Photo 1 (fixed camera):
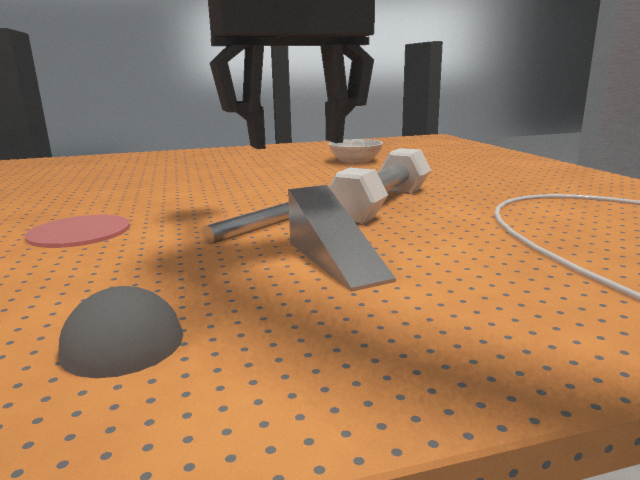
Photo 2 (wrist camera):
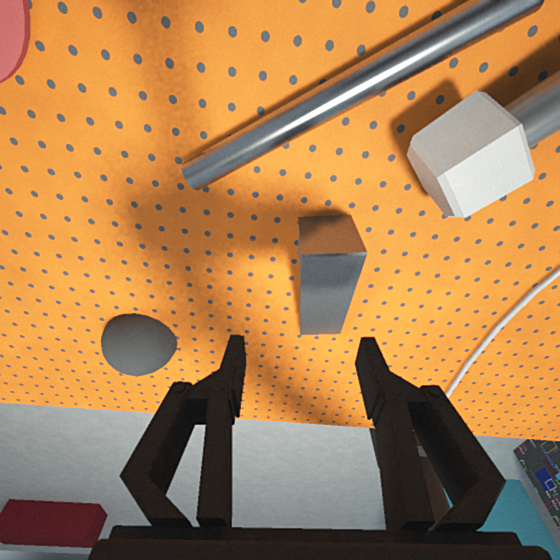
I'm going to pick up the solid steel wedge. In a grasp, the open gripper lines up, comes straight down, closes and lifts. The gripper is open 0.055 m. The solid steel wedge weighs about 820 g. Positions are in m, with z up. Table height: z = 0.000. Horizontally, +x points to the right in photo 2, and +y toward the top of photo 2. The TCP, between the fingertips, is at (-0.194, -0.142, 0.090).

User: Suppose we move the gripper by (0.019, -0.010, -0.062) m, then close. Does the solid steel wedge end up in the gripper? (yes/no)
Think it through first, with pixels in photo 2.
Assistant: Open fingertips: (284, 288) and (365, 288)
Their height above the table: 0.028 m
Way in: clear.
The fingers overlap it by 0.009 m from their tips.
Width at the pads: 0.036 m
Once gripped, the pads press on it about 5° from head-on.
Weight: about 820 g
Center of mass: (324, 277), 0.001 m horizontally from the middle of where it's gripped
The pads can hold that.
Answer: yes

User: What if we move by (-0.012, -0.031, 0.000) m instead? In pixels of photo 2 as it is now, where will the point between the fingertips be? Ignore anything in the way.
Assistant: (276, 386)

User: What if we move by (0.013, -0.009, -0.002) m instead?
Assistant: (326, 358)

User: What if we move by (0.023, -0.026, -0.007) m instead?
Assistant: (338, 370)

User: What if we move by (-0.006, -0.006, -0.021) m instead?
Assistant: (288, 328)

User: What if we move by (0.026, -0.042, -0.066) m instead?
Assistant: (329, 317)

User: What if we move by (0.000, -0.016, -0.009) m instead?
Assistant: (299, 356)

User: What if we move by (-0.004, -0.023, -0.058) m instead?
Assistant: (290, 305)

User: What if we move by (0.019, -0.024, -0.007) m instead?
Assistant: (333, 368)
